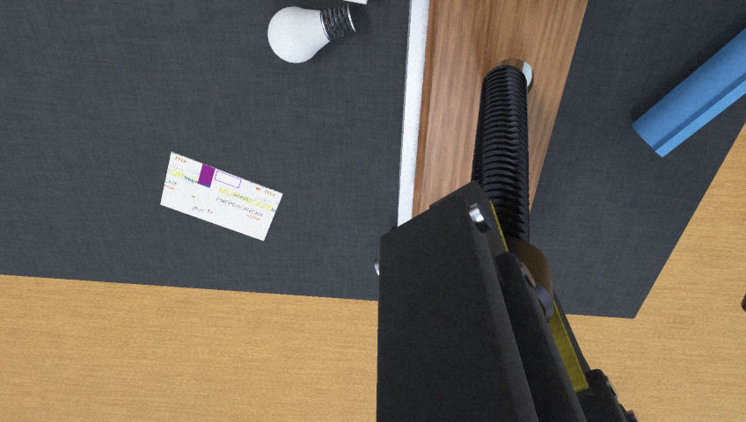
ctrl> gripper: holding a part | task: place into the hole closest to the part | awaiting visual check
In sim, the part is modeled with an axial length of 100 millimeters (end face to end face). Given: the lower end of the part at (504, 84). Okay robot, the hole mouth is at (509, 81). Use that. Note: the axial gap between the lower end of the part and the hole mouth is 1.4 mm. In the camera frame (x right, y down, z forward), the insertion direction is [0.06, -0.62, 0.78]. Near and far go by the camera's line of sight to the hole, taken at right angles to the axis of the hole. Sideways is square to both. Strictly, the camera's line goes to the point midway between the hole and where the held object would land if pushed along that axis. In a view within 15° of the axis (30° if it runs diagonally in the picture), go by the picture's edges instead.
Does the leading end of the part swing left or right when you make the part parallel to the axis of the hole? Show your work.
Leading end at (504, 84)
50 mm back along its center line: (500, 169)
If it were straight, that would be at (531, 158)
The difference has a component of 33.1 px left
At about 3.69 px/mm, that's 33.1 / 3.69 = 9.0 mm
Its rear end leans asin(9.0 / 50) = 10° that way, so its leading end points right
So: left

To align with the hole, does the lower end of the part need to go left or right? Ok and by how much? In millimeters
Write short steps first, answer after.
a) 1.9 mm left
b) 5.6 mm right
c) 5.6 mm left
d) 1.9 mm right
Leading end at (504, 84), hole at (509, 81)
Gap along the axis ≈ 1.4 mm
Pushed straight in, it lands at (503, 82)
Its miss has a component of 5.5 px left
Scale that way ≈ 2.93 px/mm
Offset = 5.5 / 2.93 = 1.9 mm
So: d
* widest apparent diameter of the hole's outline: 51 px
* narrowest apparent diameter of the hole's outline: 43 px
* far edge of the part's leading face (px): (510, 100)
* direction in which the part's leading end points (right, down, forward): [0.22, -0.67, 0.71]
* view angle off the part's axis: 28°
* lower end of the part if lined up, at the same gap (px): (510, 83)
